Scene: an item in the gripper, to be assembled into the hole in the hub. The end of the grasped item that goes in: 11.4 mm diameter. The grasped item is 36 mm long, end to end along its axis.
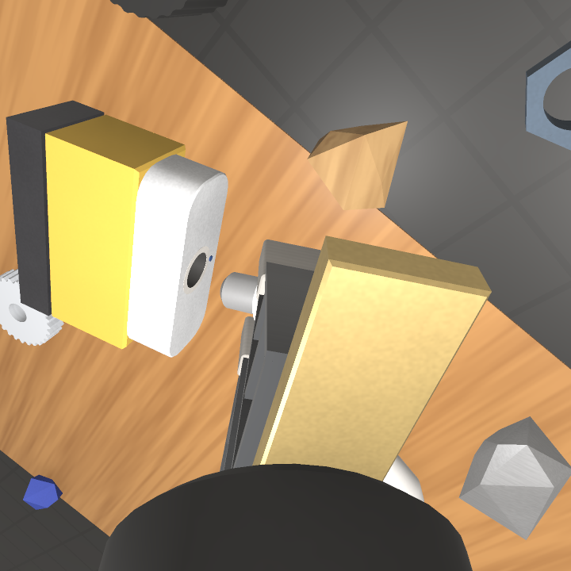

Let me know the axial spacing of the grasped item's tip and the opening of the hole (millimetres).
11.1 mm
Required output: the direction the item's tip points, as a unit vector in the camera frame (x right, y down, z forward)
[-0.89, -0.19, 0.41]
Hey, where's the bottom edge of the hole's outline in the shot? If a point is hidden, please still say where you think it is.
(189, 287)
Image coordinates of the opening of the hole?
(196, 270)
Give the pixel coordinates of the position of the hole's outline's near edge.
(190, 267)
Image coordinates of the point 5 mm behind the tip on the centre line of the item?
(241, 292)
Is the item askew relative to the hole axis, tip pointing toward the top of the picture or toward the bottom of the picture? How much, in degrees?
Down, 9°
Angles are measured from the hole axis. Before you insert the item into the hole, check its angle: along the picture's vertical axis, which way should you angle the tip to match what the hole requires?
Up
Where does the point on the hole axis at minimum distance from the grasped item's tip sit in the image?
(228, 283)
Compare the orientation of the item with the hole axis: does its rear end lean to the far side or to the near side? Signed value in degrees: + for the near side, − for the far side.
15
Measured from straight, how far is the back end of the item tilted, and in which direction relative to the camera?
15°, toward the camera
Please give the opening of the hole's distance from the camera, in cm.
16.1 cm
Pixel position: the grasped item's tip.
(227, 289)
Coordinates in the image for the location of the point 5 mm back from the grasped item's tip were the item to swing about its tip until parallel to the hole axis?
(241, 295)
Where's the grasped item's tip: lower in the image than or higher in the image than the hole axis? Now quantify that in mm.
Lower, 1.7 mm
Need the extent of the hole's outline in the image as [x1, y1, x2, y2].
[186, 252, 206, 287]
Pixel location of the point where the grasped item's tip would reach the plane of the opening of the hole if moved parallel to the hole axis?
(195, 275)
